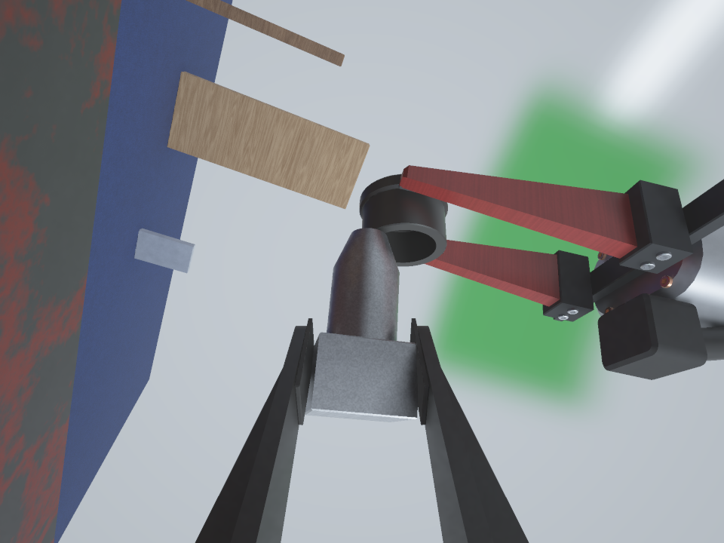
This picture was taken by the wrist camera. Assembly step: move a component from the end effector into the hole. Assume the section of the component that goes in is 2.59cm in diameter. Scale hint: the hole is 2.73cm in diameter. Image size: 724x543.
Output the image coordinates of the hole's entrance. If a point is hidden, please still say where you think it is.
[403, 247]
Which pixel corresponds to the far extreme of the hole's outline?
[402, 262]
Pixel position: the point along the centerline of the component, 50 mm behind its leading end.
[359, 361]
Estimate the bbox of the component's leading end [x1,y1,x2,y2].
[350, 227, 386, 244]
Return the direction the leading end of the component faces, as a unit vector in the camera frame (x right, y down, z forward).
[0.07, -0.92, 0.38]
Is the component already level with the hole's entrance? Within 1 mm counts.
Yes
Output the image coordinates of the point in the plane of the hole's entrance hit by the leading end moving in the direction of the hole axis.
[368, 234]
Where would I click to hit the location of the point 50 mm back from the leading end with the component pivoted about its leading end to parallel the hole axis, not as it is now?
[364, 358]
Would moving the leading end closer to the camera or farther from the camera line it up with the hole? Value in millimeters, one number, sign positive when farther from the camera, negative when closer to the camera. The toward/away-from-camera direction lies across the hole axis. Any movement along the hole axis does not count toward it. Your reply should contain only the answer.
9.8
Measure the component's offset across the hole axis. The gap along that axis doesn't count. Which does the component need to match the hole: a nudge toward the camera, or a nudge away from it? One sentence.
It needs a nudge away from the camera.
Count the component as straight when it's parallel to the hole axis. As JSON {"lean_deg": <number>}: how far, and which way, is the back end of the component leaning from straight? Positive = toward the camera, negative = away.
{"lean_deg": -5}
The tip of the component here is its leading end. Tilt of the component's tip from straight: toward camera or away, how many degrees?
Toward, 5°
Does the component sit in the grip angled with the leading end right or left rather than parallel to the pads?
Right
